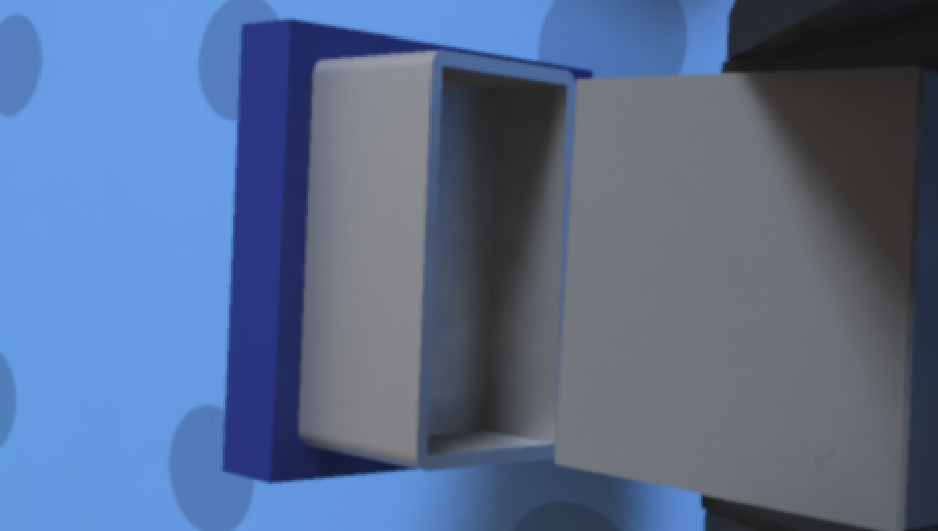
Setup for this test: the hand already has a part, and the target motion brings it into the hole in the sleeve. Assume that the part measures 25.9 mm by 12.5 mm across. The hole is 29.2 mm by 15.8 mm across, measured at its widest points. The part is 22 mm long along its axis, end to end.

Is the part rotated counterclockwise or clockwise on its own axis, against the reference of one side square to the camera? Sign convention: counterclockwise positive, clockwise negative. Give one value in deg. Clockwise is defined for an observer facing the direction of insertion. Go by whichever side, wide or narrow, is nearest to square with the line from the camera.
0
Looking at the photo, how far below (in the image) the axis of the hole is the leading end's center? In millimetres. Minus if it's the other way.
0.4
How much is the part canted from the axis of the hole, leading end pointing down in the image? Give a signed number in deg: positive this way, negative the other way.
-1
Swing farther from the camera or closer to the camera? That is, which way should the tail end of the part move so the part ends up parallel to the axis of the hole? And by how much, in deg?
closer, 2 degrees
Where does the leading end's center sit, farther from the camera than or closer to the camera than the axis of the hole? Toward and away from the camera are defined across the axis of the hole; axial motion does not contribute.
closer
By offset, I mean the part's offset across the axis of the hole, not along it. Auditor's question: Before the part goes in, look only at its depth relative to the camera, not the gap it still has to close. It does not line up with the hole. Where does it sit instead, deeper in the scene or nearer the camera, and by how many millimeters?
Nearer the camera, 3.0 mm
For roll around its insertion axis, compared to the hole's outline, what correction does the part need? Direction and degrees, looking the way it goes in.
Counterclockwise 2°
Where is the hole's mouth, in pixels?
[500, 261]
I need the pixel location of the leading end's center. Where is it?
[614, 273]
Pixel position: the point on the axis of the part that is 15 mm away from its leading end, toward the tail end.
[837, 291]
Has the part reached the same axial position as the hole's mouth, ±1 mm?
no
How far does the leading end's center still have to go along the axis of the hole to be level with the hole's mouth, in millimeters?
11.8 mm
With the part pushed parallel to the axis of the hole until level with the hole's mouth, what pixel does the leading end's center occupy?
[476, 264]
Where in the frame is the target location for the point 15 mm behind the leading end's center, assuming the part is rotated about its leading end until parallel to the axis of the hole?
[833, 289]
